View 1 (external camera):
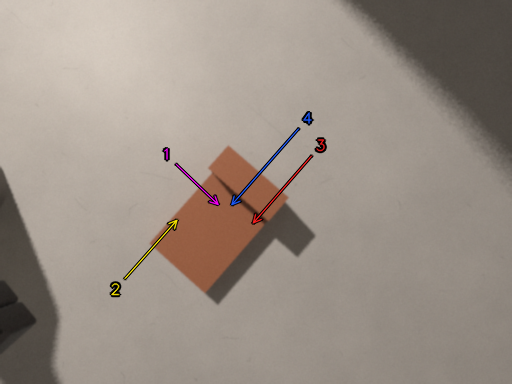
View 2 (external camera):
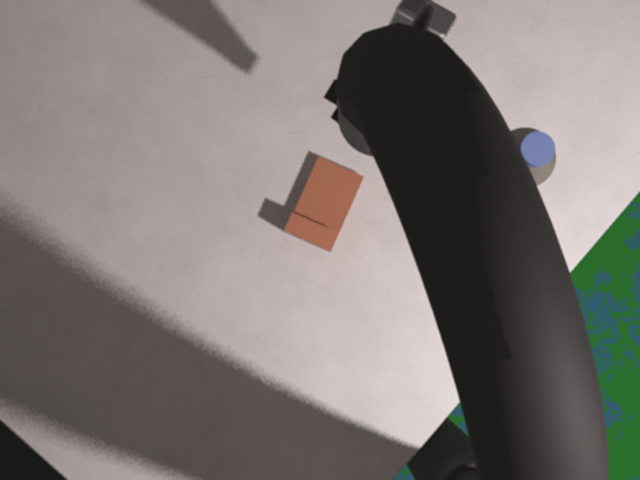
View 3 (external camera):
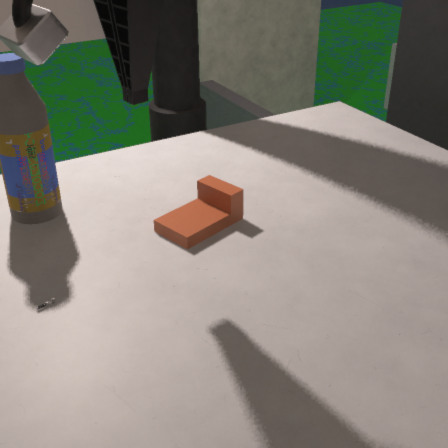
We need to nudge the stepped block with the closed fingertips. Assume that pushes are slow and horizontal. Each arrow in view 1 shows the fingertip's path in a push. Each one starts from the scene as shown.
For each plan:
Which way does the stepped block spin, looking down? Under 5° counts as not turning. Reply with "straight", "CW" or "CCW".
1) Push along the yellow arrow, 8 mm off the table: CW
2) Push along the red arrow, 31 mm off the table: CW
